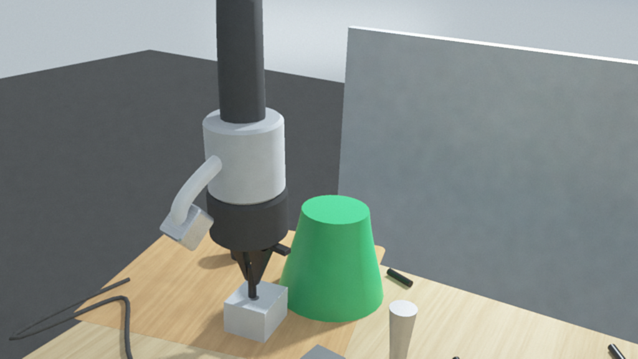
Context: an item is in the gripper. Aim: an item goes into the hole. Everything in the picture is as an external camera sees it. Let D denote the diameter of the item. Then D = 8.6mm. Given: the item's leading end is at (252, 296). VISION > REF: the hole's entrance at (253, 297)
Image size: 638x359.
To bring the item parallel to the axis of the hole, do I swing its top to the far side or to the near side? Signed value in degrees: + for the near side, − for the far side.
-3
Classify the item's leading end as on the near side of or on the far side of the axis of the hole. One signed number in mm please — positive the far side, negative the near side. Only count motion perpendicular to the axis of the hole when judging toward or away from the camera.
-2
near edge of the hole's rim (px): (253, 300)
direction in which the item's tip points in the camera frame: [-0.03, 0.90, 0.43]
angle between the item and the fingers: 2°
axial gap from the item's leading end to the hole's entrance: 3 mm
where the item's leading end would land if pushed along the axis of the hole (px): (252, 298)
